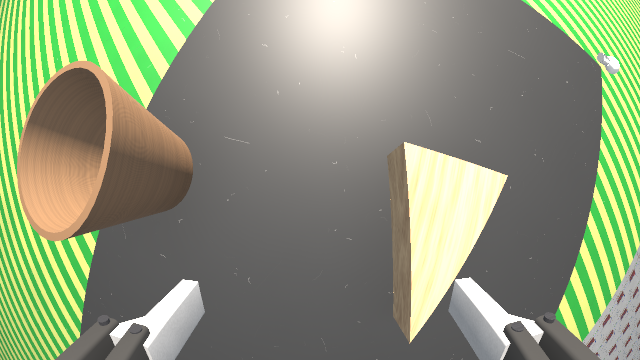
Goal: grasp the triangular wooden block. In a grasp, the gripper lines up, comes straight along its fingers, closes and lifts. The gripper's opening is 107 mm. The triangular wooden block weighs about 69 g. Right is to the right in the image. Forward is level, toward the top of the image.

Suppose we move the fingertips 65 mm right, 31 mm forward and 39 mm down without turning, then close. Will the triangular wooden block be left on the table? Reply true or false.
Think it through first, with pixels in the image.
Open fingertips: (347, 223) and (514, 215)
Their height above the table: 18 mm
Way in: clear.
The fingers overlap it by 23 mm from their tips.
Width at the pads: 48 mm
Once gripped, the pads press on it about 20° from head-on.
Weight: about 69 g
Center of mass: (433, 220)
The pads can hold that.
Answer: false

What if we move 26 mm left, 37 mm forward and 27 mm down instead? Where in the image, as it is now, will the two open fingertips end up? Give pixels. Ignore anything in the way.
(177, 210) and (382, 211)

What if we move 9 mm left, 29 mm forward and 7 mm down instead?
(187, 229) and (429, 229)
